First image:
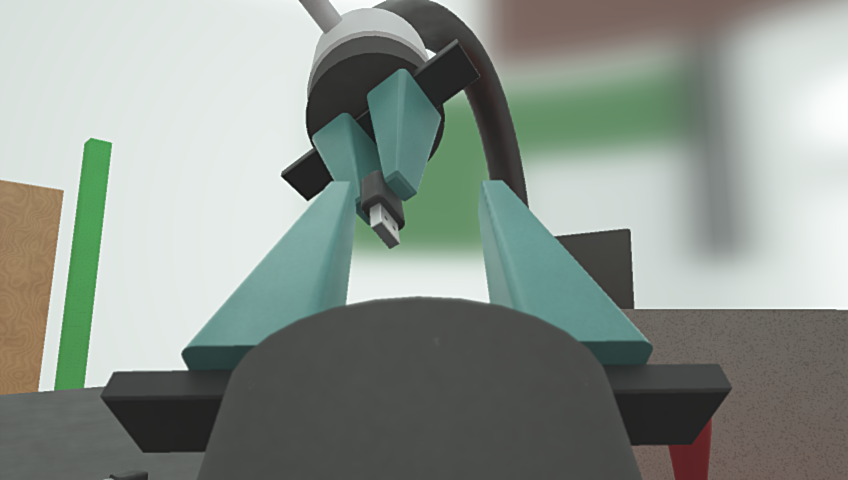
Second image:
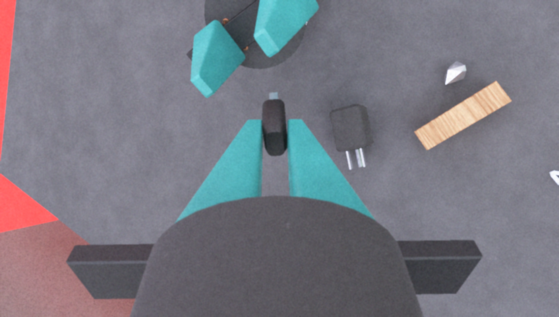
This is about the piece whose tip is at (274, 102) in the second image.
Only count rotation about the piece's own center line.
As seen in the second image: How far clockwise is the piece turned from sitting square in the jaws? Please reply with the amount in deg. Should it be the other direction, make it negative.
-4.8

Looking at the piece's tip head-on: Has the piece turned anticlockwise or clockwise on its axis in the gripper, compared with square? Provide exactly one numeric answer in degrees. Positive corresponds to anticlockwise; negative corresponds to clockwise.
-4.8

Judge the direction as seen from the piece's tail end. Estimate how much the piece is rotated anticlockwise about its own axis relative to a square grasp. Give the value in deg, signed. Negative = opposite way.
4.8

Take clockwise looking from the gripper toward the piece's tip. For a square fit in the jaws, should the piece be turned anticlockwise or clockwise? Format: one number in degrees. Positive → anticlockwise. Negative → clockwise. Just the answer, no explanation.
-4.8
